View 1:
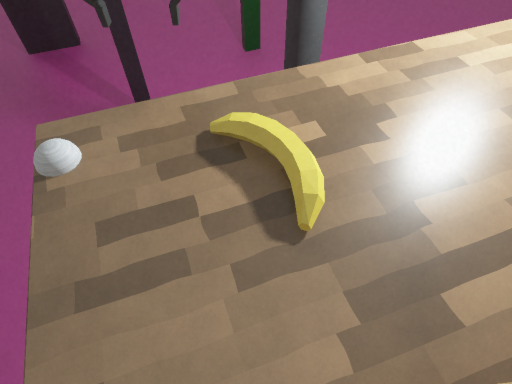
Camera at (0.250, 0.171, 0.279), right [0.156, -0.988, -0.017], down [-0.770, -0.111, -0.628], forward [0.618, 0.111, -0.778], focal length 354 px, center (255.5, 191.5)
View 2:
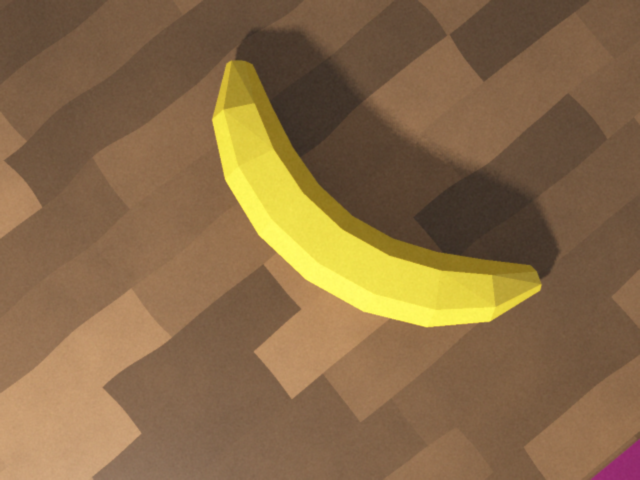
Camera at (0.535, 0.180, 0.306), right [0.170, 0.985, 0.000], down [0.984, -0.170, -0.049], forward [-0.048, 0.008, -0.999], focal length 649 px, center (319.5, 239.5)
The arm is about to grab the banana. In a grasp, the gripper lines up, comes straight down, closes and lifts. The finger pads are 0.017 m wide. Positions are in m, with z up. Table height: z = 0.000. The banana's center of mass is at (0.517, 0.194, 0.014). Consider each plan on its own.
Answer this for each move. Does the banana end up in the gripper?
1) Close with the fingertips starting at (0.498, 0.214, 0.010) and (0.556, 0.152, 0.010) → Yes
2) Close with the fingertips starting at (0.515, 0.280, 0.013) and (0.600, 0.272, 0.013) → No
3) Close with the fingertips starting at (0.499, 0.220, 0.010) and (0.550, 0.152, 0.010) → Yes
